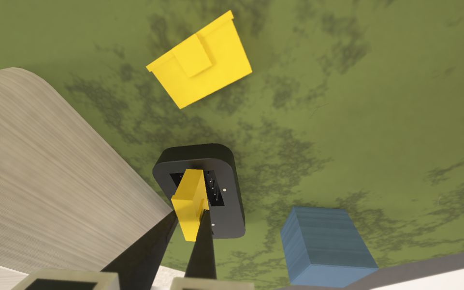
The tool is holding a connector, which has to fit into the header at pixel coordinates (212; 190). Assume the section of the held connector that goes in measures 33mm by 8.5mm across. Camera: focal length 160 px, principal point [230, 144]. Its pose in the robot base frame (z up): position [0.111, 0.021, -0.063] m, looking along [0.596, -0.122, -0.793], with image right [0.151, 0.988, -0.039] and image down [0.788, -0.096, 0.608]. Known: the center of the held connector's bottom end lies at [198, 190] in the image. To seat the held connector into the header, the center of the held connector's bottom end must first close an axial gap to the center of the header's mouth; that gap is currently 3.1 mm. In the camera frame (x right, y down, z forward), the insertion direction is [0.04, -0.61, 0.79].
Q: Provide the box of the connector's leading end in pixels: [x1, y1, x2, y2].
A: [186, 168, 209, 208]

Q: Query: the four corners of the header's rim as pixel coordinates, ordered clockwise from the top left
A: [197, 171], [213, 170], [224, 205], [211, 206]

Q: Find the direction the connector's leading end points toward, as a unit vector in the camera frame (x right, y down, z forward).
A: [0.09, -0.56, 0.82]

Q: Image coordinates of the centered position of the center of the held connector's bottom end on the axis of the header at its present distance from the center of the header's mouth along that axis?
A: [211, 194]

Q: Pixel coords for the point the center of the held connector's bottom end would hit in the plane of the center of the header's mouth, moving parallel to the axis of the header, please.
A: [200, 186]

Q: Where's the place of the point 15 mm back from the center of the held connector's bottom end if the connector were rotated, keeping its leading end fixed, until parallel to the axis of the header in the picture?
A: [192, 216]

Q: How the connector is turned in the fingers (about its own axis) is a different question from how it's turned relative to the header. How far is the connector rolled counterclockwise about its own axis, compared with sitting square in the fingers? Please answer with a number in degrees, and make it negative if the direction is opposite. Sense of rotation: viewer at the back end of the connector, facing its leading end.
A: +5

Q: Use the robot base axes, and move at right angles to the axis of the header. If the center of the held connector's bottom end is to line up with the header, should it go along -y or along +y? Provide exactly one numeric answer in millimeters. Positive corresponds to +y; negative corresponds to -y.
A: +6

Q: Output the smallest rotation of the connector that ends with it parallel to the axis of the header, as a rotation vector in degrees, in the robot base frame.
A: [-2, 4, 0]

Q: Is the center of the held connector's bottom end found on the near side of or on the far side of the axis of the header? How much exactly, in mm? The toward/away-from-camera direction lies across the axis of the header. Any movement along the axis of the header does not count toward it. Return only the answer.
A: near side, 2 mm

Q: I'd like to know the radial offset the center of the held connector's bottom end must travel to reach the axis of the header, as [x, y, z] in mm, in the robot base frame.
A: [4.5, 6.4, 0.0]

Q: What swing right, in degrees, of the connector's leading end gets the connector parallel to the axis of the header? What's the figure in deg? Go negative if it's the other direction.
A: -3

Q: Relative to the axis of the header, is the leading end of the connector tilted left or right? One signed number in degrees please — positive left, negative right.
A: -3

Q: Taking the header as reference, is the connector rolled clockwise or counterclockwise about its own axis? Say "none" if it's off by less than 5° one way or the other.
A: clockwise

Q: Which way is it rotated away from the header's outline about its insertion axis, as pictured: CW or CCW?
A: CW

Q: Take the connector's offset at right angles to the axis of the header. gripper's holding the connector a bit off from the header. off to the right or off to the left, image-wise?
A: to the left
